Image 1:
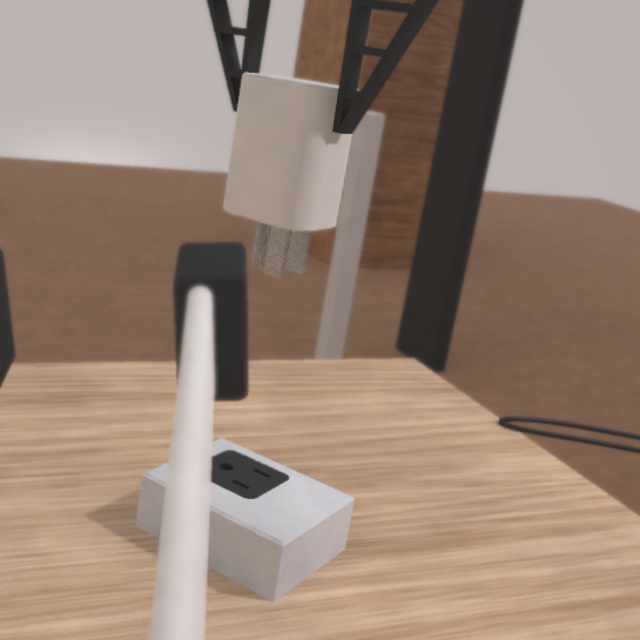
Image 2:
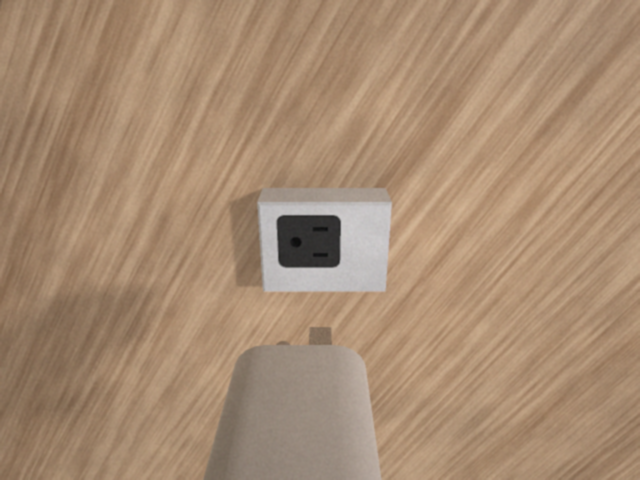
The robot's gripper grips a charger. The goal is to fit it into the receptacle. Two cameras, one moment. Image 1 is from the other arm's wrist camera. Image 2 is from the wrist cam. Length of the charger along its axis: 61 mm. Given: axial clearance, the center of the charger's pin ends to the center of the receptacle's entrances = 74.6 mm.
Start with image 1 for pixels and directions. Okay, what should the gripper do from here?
It's lined up and straight, so slide it straight in.
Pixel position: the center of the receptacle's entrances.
(239, 473)
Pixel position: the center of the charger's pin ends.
(270, 269)
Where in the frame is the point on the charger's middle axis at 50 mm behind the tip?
(295, 116)
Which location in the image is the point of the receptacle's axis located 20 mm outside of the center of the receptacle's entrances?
(247, 421)
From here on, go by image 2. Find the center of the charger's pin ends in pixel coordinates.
(303, 346)
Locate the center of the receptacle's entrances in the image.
(308, 242)
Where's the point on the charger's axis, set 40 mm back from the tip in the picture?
(296, 461)
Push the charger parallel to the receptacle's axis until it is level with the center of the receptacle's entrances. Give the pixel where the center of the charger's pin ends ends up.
(309, 242)
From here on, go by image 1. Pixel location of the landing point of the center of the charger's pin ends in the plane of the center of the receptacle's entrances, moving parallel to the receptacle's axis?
(239, 473)
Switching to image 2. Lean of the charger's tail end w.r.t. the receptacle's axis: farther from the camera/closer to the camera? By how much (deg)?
closer, 1 degree
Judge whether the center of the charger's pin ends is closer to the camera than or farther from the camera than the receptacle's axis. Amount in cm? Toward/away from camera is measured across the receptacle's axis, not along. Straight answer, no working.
0.00 cm
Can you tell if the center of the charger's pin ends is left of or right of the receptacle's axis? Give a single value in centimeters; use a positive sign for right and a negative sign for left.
0.01
